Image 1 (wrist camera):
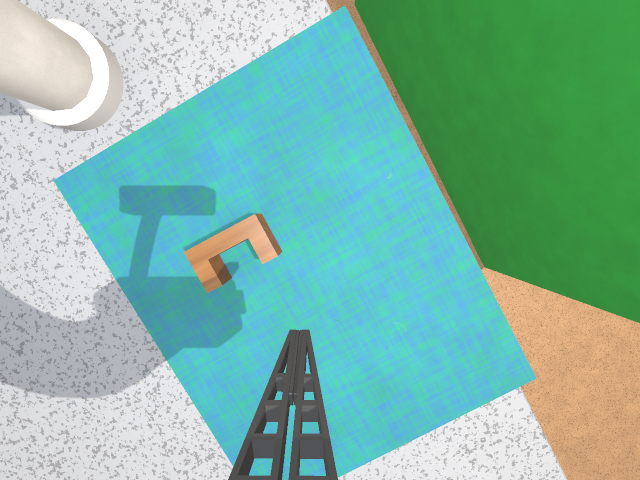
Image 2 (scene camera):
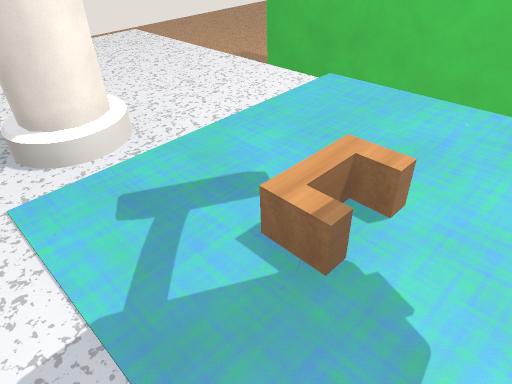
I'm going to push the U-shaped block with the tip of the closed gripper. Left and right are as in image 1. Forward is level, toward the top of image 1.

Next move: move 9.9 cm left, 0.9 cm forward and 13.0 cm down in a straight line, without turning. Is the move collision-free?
Yes.
